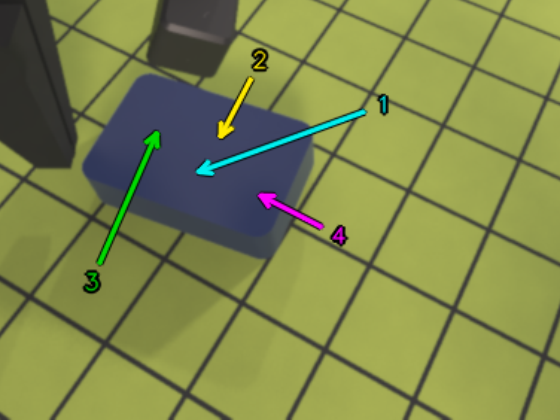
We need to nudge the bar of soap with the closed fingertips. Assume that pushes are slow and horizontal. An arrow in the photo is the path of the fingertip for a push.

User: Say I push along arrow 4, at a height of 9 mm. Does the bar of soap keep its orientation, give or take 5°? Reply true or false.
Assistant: true
